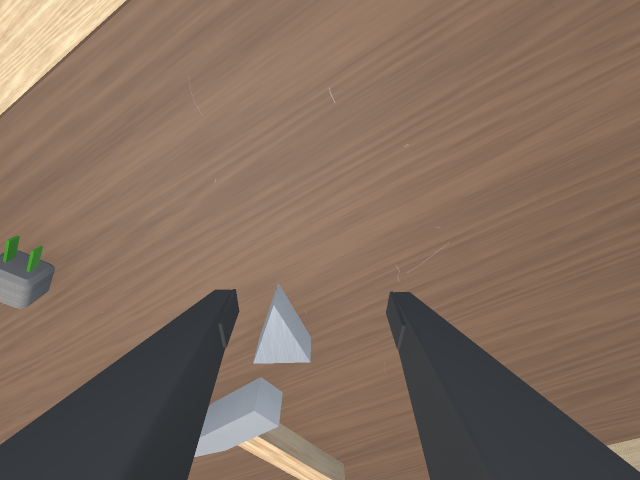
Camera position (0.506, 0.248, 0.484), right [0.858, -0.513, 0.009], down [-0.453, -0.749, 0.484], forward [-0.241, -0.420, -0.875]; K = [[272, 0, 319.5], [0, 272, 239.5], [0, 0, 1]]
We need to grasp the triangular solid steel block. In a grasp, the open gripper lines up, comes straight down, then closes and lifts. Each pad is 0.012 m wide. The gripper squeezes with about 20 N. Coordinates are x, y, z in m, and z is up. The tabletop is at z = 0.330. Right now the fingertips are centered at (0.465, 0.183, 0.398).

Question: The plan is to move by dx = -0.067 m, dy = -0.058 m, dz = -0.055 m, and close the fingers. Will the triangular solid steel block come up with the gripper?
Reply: Yes

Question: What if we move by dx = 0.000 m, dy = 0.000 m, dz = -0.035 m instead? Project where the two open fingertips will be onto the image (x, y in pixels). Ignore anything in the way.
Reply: (255, 254) and (372, 256)

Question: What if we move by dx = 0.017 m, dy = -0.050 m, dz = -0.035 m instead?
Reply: (330, 304) and (435, 306)

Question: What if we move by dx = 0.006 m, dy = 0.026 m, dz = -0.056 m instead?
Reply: (241, 195) and (354, 197)

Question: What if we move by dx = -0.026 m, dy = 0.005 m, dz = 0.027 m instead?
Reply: (147, 375) and (329, 377)
